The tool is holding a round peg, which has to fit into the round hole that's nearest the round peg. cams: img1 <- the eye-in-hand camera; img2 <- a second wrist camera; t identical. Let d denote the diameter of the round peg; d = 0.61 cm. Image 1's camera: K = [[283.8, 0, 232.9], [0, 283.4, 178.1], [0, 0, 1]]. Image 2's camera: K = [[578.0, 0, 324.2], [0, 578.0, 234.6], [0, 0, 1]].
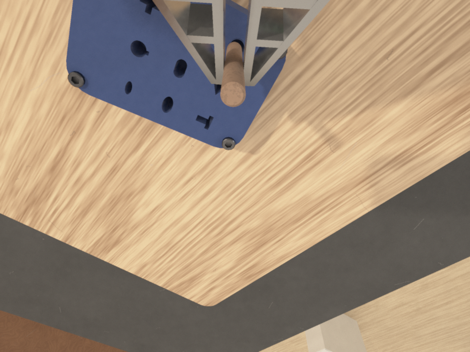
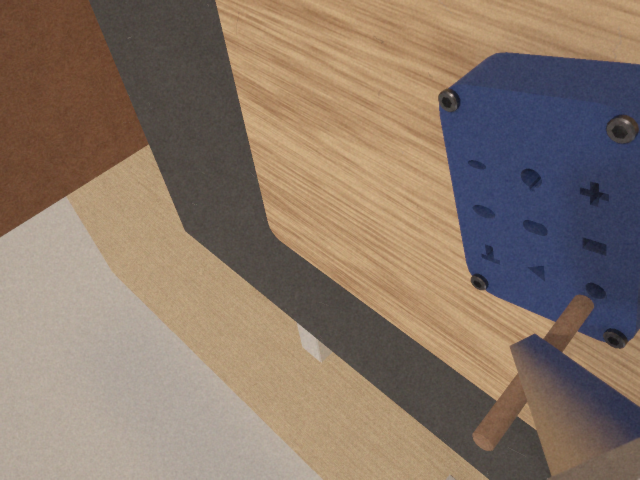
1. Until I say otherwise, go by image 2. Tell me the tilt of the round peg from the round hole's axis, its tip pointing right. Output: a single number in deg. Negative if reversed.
-2
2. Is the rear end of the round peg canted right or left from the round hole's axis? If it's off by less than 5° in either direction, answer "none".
none
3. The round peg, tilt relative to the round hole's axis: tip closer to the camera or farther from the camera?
Farther
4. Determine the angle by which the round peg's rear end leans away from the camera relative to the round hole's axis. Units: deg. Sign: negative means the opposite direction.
-2
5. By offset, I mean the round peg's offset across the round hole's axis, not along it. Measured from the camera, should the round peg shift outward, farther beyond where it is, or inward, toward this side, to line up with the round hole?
Outward
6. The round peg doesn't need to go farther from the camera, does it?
Yes, it does.
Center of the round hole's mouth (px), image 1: [236, 47]
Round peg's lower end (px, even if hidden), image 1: [234, 49]
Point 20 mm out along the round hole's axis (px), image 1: [236, 60]
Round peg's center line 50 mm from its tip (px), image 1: [233, 87]
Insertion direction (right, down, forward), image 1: [0.02, -0.60, 0.80]
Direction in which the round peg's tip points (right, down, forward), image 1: [0.01, -0.57, 0.82]
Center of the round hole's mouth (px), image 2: [594, 292]
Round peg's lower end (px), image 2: [584, 301]
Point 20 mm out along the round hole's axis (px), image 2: [559, 335]
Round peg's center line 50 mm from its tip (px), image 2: [495, 424]
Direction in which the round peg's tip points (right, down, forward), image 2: [0.67, -0.59, 0.46]
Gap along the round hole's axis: 6 mm
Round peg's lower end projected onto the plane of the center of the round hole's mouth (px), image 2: [594, 289]
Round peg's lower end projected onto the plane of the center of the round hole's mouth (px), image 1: [234, 46]
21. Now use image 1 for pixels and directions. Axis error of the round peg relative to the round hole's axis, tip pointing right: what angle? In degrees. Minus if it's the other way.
0
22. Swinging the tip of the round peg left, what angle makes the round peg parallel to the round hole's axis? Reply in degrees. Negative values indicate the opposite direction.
0
